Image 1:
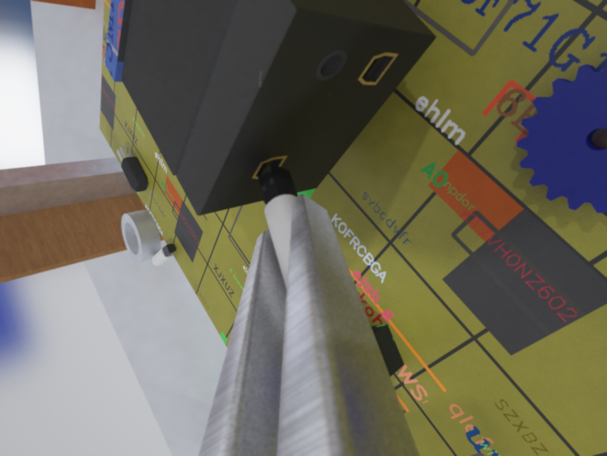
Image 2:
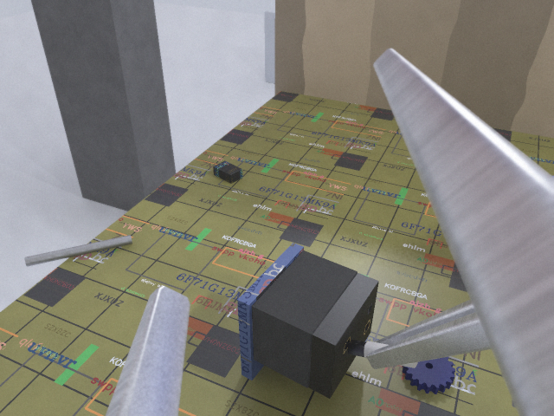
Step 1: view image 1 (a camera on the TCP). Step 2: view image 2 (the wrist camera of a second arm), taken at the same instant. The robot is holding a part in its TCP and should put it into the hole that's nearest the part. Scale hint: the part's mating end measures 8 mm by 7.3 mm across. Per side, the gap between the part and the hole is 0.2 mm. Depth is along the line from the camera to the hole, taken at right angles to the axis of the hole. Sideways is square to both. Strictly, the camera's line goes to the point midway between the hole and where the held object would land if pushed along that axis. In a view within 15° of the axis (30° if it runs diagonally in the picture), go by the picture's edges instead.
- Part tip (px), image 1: (272, 174)
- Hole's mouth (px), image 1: (268, 168)
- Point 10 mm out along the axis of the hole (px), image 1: (284, 193)
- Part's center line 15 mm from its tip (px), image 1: (284, 213)
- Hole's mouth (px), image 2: (347, 344)
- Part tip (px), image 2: (350, 346)
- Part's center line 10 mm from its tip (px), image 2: (364, 348)
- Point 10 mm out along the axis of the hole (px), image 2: (360, 351)
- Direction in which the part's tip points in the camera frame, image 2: [-0.83, -0.02, 0.56]
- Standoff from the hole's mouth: 2.3 mm
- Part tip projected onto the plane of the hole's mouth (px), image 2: (347, 344)
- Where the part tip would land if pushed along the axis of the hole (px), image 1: (268, 168)
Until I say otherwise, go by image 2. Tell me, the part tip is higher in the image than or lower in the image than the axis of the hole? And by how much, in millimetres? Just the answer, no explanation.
0.1 mm lower
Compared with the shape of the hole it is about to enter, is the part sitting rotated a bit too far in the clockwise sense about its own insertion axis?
Yes
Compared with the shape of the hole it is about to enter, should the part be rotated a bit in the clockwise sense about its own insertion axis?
No
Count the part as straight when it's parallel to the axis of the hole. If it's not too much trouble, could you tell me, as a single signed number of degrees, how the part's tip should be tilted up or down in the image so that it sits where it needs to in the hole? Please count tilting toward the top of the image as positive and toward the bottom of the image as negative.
+13°
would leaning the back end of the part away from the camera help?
yes
